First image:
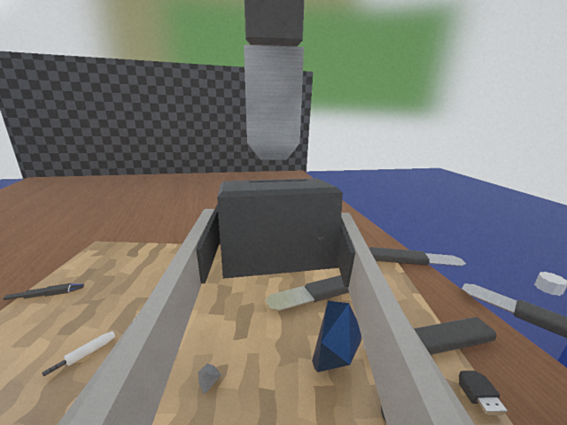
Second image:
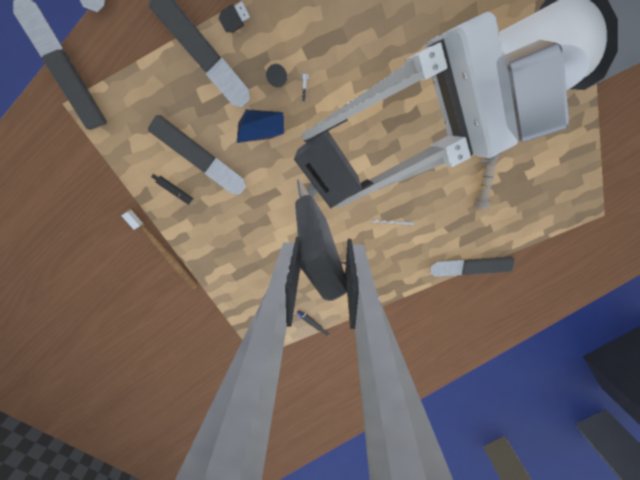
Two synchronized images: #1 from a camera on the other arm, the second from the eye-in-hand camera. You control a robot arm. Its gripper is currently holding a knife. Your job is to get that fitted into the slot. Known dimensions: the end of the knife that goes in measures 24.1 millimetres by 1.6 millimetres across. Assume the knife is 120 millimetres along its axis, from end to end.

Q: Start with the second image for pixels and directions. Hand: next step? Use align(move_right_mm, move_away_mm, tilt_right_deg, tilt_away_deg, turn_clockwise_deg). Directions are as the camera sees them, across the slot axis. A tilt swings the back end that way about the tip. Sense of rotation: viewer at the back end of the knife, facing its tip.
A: align(6.8, -7.8, -6, 6, -5)

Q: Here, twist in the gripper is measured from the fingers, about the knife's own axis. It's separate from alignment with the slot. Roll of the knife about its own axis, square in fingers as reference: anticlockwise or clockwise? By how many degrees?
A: 32° anticlockwise
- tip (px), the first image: (273, 159)
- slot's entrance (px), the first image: (279, 180)
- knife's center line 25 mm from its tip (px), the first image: (273, 102)
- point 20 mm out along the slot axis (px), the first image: (278, 134)
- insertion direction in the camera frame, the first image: [0.00, 0.96, 0.26]
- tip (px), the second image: (306, 191)
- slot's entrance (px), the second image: (317, 178)
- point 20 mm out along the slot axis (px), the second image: (316, 187)
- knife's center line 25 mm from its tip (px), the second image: (308, 201)
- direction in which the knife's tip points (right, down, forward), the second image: [-0.10, -0.41, 0.91]
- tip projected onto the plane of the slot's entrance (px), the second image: (307, 187)
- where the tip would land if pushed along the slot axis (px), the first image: (273, 177)

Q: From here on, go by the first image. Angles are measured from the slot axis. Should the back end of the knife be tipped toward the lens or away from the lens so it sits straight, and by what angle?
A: Away from the lens, 9°

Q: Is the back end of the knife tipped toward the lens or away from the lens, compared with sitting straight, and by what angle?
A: Toward the lens, 9°

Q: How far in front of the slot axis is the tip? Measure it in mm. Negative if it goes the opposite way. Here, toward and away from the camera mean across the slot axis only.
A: -10

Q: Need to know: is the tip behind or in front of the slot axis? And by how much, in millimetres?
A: 10 mm behind
